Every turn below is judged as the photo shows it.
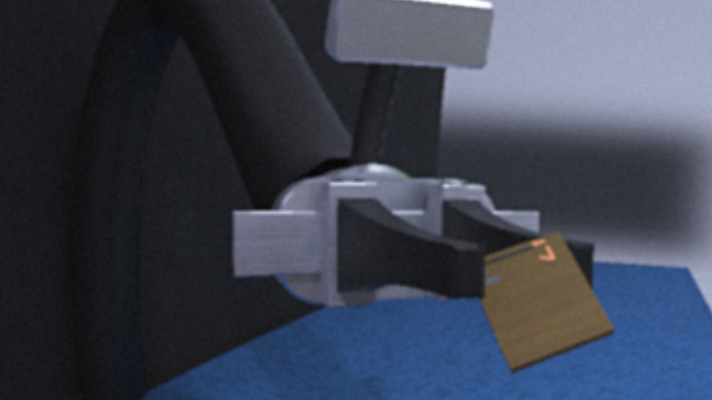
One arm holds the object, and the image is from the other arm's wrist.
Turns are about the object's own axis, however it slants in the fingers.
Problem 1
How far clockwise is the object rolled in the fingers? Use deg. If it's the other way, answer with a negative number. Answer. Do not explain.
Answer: -24.2
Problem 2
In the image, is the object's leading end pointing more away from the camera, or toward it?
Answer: toward
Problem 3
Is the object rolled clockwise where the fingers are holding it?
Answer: no
